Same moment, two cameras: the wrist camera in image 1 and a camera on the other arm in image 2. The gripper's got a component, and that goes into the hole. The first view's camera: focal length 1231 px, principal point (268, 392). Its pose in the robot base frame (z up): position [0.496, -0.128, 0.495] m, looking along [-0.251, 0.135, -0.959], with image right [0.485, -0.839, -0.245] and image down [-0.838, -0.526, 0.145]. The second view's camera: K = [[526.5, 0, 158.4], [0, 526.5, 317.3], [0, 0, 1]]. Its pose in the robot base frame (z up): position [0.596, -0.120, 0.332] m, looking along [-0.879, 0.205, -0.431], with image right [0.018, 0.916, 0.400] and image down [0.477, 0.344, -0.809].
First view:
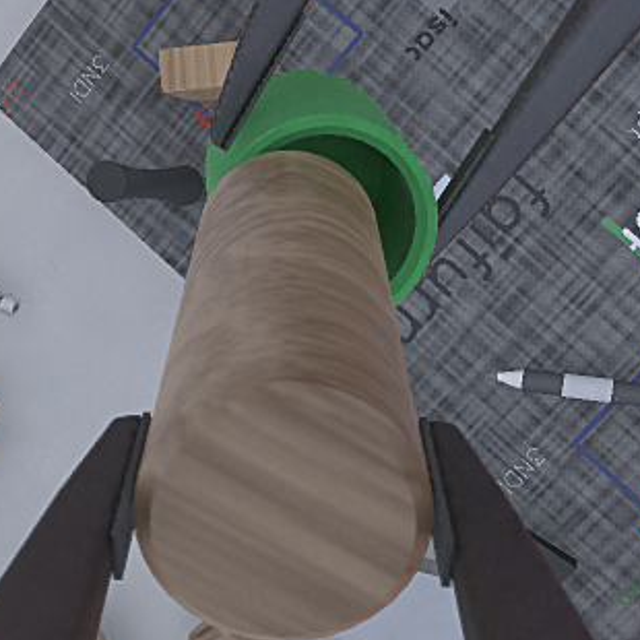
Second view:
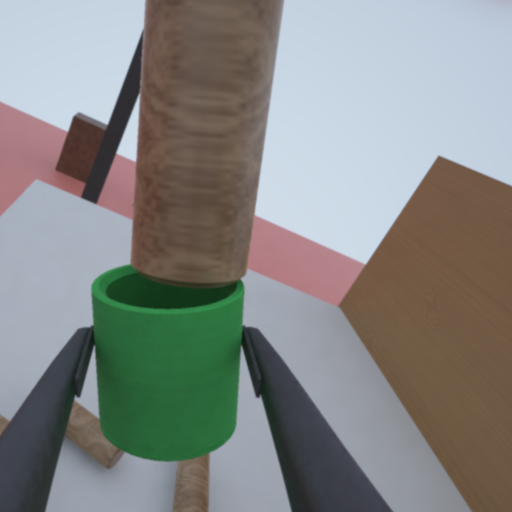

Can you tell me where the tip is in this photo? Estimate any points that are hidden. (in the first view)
(288, 235)

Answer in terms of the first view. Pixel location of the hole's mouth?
(325, 228)

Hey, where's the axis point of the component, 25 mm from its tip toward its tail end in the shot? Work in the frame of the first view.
(287, 283)

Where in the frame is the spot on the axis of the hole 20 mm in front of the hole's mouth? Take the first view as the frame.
(339, 265)

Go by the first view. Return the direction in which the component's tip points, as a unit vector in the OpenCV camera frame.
[0.02, -0.42, 0.91]

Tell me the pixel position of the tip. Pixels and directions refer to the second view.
(187, 272)

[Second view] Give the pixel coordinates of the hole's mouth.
(167, 282)

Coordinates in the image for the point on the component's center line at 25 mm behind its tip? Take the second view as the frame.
(196, 177)

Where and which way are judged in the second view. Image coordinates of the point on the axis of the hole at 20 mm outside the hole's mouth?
(167, 206)

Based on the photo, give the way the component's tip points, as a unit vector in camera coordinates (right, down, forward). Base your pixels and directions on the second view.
[-0.07, 0.93, 0.35]

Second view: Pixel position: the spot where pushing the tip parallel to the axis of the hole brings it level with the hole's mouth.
(187, 277)

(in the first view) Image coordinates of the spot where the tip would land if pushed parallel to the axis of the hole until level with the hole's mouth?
(287, 233)

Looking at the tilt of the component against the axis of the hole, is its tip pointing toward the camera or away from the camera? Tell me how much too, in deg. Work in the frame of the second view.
toward, 3 degrees

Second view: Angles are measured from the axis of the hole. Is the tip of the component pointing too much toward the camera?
Yes

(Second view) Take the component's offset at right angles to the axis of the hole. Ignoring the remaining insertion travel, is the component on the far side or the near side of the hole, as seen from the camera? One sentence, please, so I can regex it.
It is on the far side.

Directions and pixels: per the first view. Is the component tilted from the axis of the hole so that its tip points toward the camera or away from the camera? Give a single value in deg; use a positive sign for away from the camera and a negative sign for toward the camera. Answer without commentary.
2

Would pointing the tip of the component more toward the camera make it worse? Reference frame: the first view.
No

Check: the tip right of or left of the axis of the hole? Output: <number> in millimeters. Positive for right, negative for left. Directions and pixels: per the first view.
-6.5

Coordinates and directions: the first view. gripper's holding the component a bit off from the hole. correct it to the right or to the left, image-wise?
to the right
